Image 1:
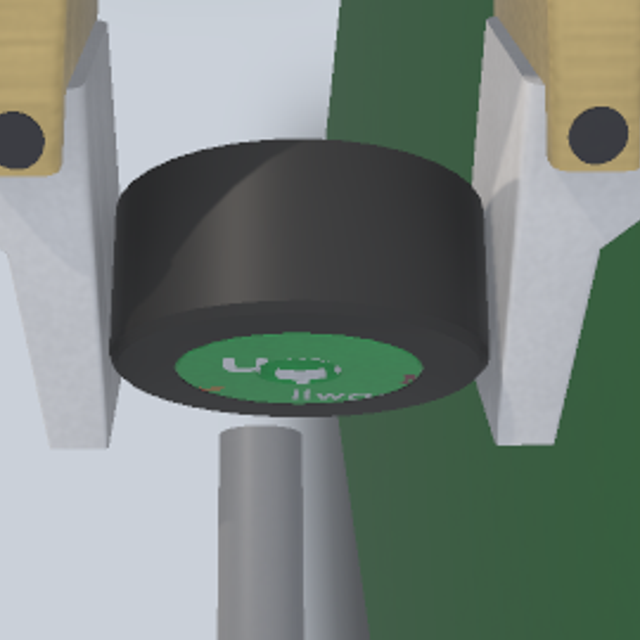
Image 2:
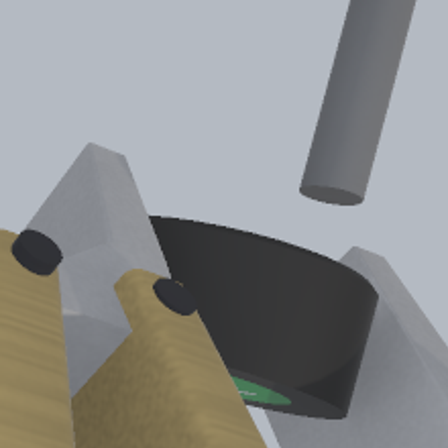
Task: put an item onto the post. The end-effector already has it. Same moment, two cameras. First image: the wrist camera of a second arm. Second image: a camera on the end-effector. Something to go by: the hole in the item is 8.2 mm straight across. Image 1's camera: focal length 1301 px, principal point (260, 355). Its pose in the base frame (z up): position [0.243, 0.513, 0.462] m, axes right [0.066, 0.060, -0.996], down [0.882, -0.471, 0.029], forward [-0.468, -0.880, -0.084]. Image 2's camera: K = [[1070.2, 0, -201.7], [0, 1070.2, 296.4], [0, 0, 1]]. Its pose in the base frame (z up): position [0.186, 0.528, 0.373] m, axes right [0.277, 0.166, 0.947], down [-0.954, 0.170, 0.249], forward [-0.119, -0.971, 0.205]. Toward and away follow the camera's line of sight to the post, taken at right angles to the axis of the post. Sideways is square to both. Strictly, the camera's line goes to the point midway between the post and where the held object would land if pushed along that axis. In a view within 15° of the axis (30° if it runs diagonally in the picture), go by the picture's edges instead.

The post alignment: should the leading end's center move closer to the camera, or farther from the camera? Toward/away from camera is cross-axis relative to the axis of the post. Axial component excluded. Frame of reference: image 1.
Closer
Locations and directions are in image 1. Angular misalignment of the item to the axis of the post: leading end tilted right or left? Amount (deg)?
Left, 1°
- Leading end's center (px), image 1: (298, 372)
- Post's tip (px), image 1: (260, 435)
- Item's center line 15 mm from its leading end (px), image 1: (298, 221)
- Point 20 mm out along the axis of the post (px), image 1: (260, 211)
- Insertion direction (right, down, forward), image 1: [0.00, 0.95, -0.30]
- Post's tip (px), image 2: (330, 195)
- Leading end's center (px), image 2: (224, 260)
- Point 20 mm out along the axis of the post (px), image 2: (286, 361)
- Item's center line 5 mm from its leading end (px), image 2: (213, 298)
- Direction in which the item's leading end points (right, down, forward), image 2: [0.30, -0.95, 0.08]
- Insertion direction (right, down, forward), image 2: [0.29, -0.95, 0.08]
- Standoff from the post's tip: 8.7 mm
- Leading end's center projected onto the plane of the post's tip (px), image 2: (242, 193)
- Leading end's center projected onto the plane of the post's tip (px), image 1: (299, 464)
